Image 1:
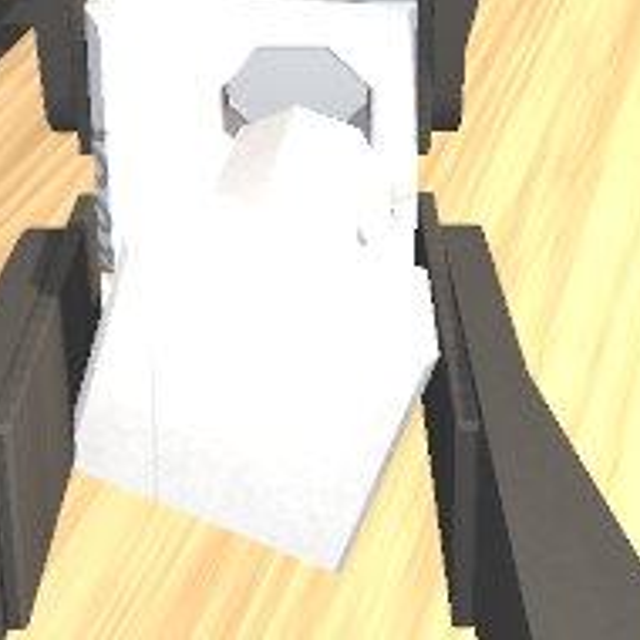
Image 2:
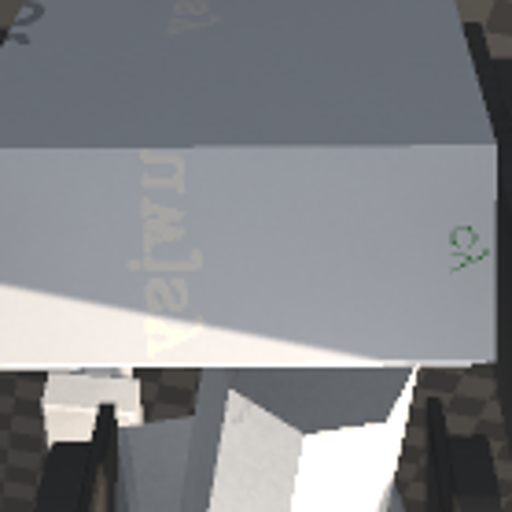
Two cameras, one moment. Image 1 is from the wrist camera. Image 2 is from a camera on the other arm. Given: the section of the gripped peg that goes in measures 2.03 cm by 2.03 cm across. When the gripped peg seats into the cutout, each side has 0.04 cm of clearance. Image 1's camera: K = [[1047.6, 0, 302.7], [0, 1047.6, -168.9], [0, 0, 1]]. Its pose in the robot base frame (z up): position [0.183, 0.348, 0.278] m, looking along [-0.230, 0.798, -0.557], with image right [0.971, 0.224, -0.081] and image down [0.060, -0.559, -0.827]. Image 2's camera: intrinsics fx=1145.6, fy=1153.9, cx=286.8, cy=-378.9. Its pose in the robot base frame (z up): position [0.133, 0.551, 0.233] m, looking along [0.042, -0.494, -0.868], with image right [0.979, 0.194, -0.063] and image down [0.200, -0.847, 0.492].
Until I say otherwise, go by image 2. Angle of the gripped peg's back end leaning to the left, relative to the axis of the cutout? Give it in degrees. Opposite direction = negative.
10
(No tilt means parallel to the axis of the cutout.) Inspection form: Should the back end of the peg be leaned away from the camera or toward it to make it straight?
The back end should be leaned 6° toward the camera.
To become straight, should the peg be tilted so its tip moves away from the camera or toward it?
It should be tilted so its tip moves away from the camera.
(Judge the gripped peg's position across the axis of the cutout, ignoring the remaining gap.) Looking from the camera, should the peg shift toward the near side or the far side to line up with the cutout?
Near side
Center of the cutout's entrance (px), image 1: (294, 122)
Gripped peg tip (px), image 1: (305, 180)
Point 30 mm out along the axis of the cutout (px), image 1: (286, 251)
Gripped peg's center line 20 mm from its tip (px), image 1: (272, 291)
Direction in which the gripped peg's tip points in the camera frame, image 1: [0.18, -0.31, 0.93]
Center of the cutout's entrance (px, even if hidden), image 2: (296, 258)
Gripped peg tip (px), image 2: (314, 338)
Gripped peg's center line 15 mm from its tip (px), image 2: (292, 454)
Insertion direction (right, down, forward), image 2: [-0.02, -0.99, -0.13]
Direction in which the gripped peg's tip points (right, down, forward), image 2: [0.15, -0.96, -0.23]
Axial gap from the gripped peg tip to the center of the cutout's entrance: 10.8 mm
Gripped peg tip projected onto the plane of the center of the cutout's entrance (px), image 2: (312, 241)
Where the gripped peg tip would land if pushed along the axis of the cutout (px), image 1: (306, 139)
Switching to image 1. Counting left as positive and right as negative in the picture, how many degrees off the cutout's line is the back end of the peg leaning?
9°
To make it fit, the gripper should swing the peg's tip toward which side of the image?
Left
